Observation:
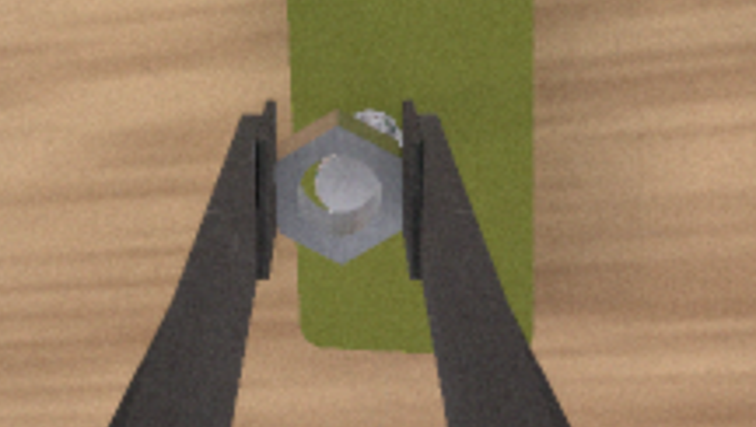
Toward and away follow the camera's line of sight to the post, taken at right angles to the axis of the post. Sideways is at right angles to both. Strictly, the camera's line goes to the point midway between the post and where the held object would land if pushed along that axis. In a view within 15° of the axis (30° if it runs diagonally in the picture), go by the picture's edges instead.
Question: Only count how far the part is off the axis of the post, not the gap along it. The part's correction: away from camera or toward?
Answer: Away from the camera.

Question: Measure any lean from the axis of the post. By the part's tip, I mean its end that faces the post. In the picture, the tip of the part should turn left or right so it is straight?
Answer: right

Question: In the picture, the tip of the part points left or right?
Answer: left

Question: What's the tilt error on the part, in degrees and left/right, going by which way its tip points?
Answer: 9° left
